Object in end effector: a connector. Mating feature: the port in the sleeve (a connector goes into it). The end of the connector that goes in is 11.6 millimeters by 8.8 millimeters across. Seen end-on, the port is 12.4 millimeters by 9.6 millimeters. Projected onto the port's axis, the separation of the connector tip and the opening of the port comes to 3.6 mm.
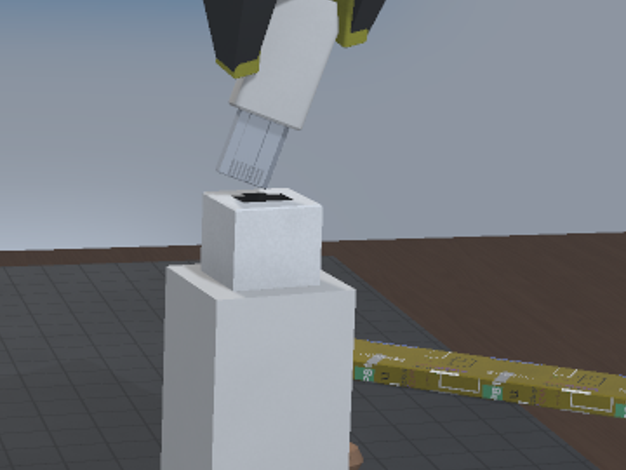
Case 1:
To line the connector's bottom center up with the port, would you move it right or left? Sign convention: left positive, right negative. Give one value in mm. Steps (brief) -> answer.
Bottom at (240, 180), port at (262, 198)
Gap along the axis ≈ 3.6 mm
Pushed straight in, it lands at (240, 195)
Its miss has a component of 22.5 px left
Scale that way ≈ 4.44 px/mm
Offset = 22.5 / 4.44 = 5.1 mm
Answer: -5.1
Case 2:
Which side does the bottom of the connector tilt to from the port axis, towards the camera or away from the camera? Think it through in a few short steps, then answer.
If it were straight, the connector would be seen about 79° from end-on
It's seen about 88° from end-on
Its top leans 88 - 79 = 9° away from the camera, so its bottom points towards the camera
Answer: towards
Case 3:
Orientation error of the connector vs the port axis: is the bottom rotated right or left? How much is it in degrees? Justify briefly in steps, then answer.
Bottom at (240, 180)
30 mm back along its center line: (287, 56)
If it were straight, that would be at (244, 48)
The difference has a component of 42.8 px right
At about 4.46 px/mm, that's 42.8 / 4.46 = 9.6 mm
Its top leans asin(9.6 / 30) = 19° that way, so its bottom points left
Answer: left, 19°
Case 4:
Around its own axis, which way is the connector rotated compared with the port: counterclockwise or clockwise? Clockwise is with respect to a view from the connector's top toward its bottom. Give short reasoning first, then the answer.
Across its bottom, its midline runs from (216, 171) to (264, 188)
Matched to the port, that would run from (218, 172) to (262, 187)
So it's rolled about 15° clockwise
Answer: clockwise
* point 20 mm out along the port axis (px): (265, 110)
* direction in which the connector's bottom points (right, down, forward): [-0.35, 0.94, -0.02]
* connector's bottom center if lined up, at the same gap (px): (262, 182)
